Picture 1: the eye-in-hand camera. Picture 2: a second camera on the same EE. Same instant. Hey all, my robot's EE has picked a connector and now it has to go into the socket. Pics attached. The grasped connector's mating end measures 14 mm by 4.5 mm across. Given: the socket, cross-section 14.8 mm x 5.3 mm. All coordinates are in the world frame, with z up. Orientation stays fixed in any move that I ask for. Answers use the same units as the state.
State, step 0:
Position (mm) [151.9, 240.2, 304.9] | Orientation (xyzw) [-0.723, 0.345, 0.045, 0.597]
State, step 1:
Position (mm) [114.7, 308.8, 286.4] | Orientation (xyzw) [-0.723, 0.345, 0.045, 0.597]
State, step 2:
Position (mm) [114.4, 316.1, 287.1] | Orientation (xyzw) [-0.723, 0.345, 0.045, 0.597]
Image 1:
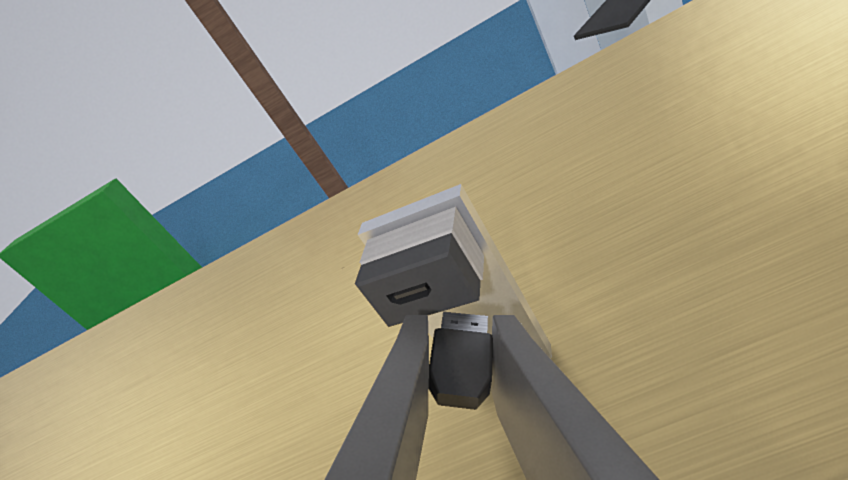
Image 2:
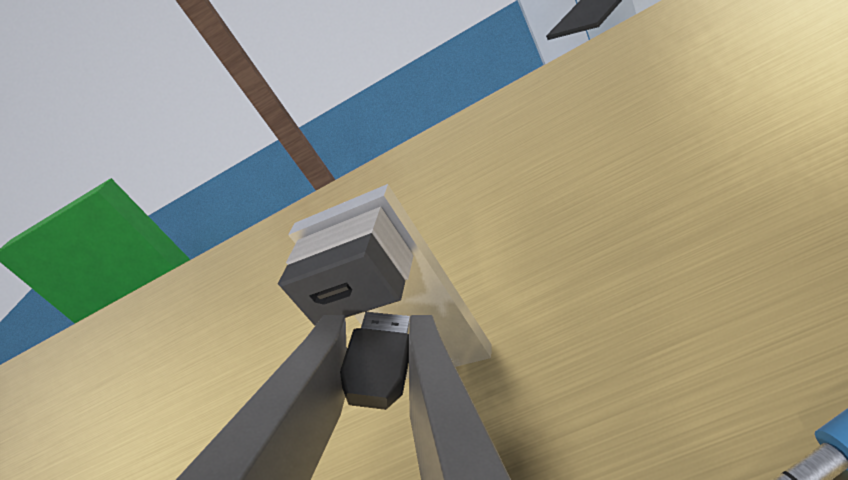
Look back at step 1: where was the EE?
[114.7, 308.8, 286.4]
